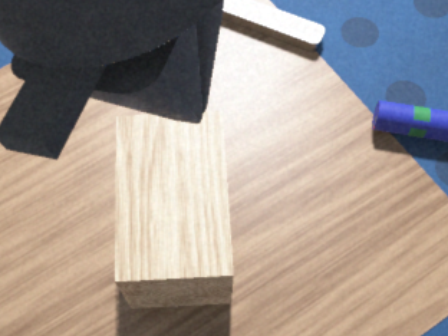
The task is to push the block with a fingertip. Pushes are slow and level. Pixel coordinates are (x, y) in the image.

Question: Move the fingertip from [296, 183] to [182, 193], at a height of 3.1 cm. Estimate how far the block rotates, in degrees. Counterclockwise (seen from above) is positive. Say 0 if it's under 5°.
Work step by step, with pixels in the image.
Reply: In the image, it goes mostly left.
The center of mass is at [175, 212]. Projected to the push's height, it's at [174, 207].
The push's line passes above the center of mass.
Pushing left, above the center of mass, turns it counterclockwise.
Answer: 10
